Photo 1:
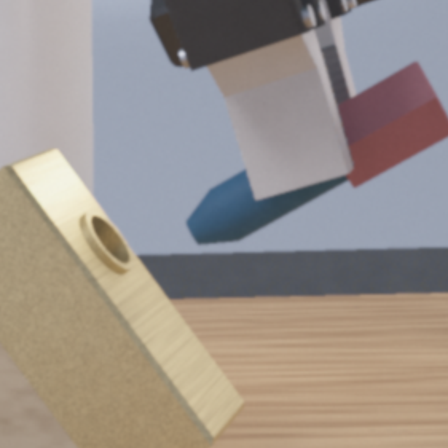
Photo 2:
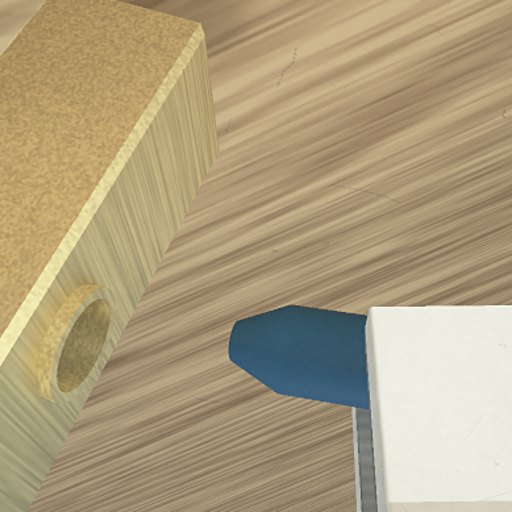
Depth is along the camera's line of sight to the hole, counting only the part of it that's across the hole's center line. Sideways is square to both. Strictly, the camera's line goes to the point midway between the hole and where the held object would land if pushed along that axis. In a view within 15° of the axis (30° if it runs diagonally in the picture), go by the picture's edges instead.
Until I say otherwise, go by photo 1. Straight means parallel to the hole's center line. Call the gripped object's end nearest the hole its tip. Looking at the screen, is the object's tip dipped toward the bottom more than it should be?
No

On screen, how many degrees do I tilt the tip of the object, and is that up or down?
8°, down

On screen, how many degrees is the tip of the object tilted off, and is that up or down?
8°, up

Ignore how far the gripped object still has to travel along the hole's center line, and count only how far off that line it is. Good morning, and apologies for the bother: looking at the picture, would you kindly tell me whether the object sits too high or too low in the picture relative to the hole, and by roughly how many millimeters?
Too low, by 10.9 mm

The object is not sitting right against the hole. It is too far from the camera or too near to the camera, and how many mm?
Too near to the camera, by 7.4 mm.

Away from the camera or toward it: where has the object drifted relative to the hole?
Toward it

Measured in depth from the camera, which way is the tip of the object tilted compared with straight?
Toward the camera

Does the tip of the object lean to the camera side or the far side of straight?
It leans to the camera side, by 8°.
